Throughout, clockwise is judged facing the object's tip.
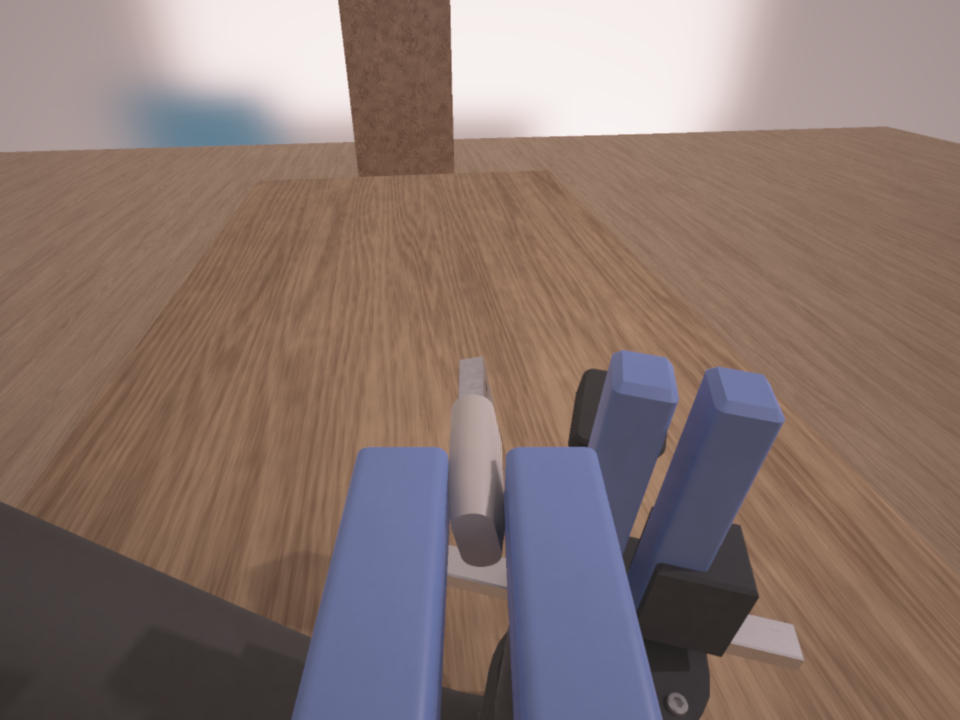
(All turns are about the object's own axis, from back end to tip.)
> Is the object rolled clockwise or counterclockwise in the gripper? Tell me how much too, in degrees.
11° clockwise

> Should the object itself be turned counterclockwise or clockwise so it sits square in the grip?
Counterclockwise
